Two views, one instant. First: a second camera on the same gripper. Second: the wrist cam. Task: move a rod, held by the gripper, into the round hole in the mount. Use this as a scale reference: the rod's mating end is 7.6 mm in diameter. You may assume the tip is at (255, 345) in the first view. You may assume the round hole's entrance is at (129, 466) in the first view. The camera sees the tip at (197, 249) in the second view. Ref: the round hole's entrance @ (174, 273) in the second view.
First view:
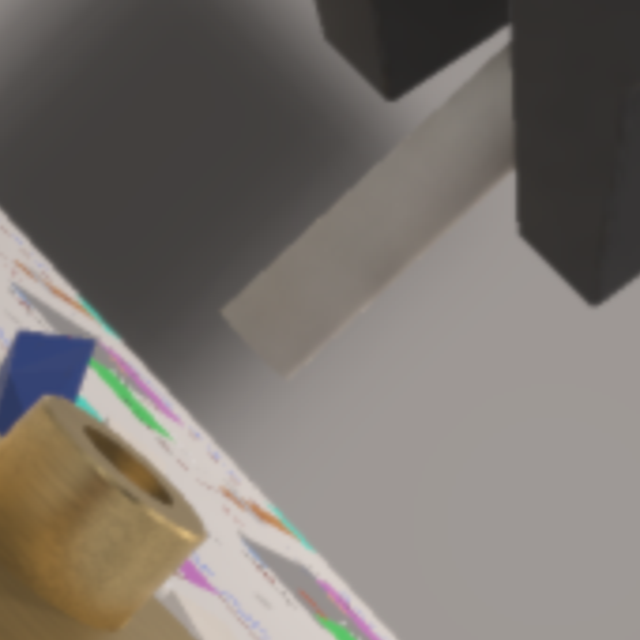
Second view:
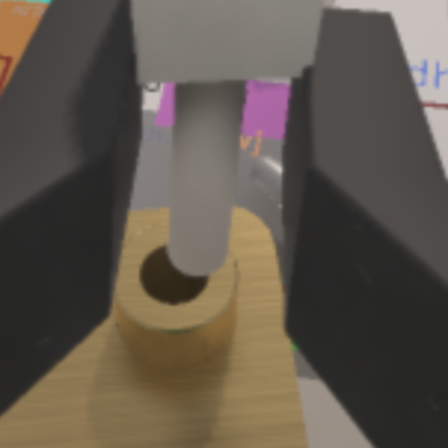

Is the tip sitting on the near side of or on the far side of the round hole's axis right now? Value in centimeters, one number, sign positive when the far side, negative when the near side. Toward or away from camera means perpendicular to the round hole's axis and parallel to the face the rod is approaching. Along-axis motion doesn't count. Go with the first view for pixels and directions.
-0.7

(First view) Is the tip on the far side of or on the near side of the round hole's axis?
near side

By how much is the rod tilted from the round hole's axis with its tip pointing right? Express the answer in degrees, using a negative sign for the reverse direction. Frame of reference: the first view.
-3

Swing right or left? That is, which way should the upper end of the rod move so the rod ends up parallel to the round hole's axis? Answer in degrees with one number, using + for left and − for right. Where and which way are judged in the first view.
+3

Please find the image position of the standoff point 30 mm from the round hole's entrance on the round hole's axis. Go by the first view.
(372, 214)

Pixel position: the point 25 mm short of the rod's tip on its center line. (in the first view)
(481, 134)

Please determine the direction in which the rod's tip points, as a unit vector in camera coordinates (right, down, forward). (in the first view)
[-0.73, 0.68, 0.02]

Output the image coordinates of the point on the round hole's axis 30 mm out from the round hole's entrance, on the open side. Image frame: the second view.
(166, 140)

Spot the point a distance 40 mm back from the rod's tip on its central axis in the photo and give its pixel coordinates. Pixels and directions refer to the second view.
(214, 30)

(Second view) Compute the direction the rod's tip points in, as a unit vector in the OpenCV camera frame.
[-0.03, 0.69, 0.72]

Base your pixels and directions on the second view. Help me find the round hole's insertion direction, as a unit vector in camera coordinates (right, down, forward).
[0.03, 0.69, 0.72]

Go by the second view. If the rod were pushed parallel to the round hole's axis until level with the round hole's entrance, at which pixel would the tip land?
(199, 311)

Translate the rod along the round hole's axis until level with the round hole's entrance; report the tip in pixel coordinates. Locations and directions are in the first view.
(123, 481)

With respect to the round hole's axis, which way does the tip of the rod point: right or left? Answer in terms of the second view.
left
